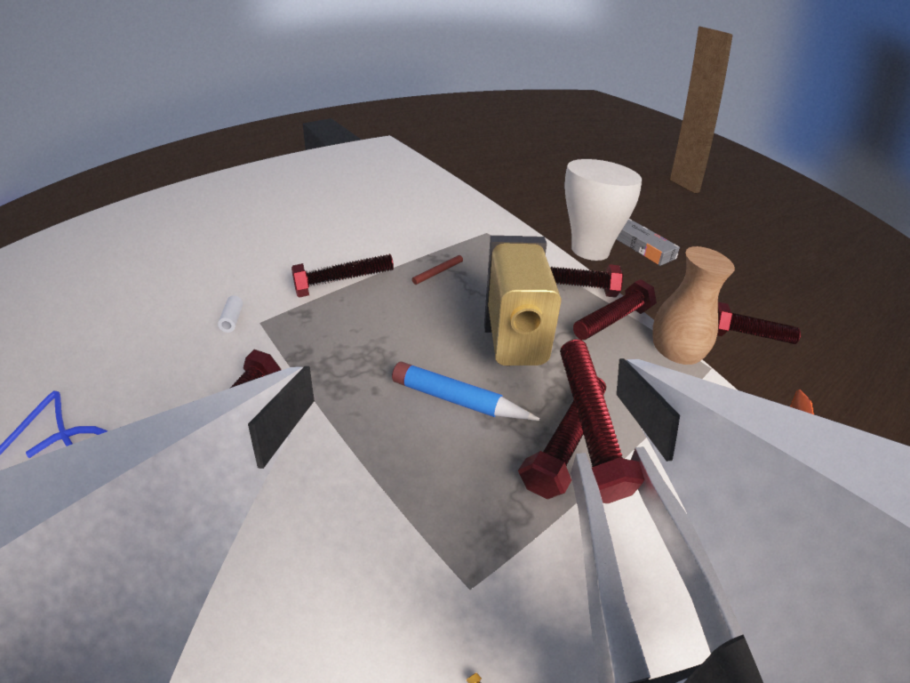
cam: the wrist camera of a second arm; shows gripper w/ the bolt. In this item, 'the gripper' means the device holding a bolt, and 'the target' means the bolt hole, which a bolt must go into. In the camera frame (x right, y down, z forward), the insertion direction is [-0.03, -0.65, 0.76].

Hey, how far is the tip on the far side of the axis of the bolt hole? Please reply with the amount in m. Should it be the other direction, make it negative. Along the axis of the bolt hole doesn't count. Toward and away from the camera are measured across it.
0.0080

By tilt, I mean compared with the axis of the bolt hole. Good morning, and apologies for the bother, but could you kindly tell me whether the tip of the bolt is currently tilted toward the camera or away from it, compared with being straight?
Toward

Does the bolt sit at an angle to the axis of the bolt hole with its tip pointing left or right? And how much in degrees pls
Left, 1°

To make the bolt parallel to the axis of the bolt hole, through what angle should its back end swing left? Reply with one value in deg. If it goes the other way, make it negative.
1

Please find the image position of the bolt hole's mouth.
(527, 321)

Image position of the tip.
(573, 348)

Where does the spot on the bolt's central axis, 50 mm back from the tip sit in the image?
(596, 423)

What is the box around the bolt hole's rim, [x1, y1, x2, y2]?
[513, 310, 540, 332]

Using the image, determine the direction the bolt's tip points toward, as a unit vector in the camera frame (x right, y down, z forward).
[-0.09, -0.74, 0.67]

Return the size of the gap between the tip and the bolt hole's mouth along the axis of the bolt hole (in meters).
0.0238 m

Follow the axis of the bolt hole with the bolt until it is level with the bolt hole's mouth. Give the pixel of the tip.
(564, 321)
